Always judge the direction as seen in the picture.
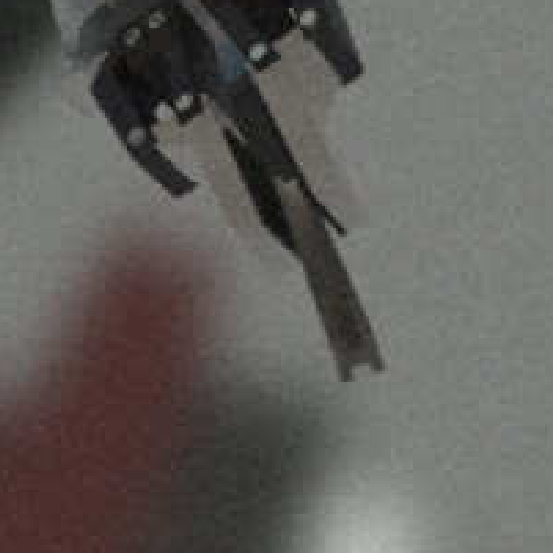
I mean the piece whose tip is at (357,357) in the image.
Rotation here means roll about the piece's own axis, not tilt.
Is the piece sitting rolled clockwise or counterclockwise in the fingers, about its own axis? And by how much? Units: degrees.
18 degrees clockwise
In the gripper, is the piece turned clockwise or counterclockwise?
clockwise
